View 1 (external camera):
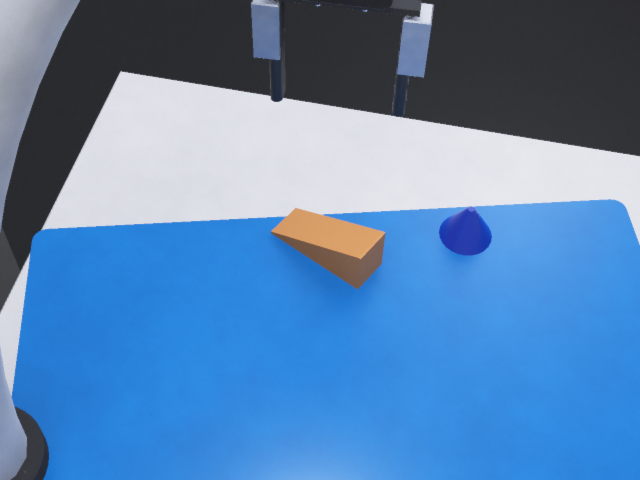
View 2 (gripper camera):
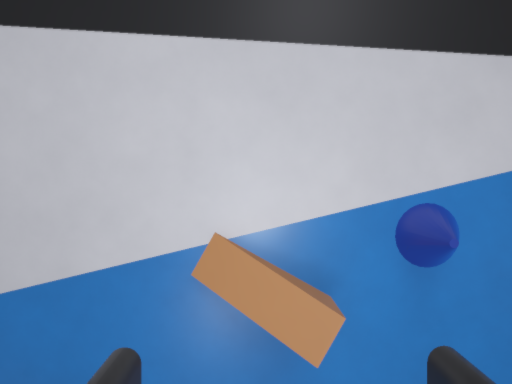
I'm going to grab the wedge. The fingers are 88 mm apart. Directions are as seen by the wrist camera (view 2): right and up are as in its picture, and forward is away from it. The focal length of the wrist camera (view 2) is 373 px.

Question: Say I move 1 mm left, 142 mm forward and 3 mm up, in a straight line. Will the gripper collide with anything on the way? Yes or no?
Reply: No

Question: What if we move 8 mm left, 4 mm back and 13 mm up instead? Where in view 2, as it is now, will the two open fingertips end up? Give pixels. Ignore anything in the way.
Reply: [111, 340] and [402, 338]

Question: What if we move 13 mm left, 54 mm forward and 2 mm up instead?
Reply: [151, 315] and [343, 314]

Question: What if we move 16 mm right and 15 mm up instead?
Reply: [195, 331] and [475, 329]
